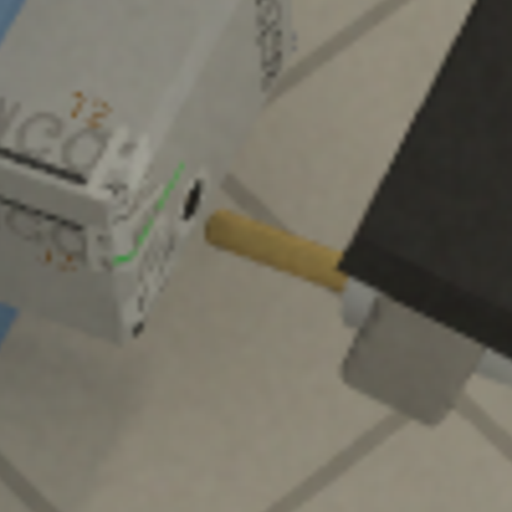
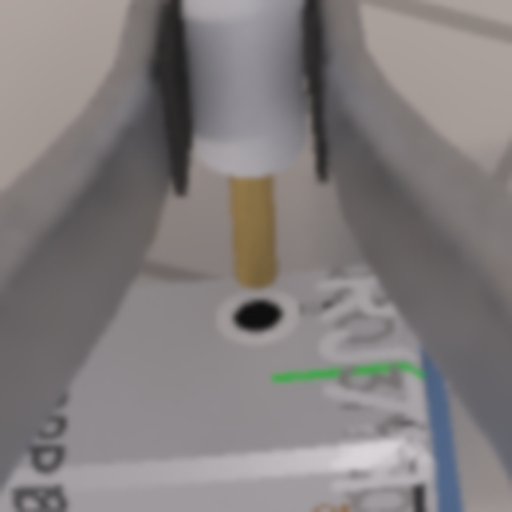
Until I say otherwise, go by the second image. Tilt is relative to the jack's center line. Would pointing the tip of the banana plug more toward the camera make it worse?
No

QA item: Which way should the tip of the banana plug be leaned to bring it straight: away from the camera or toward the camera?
The tip should be leaned 6° toward the camera.

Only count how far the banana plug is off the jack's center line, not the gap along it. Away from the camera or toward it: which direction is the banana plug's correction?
Toward the camera.

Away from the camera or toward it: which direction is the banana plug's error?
Away from the camera.

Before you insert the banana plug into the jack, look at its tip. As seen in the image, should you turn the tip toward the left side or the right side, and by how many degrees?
The right side, 3 degrees
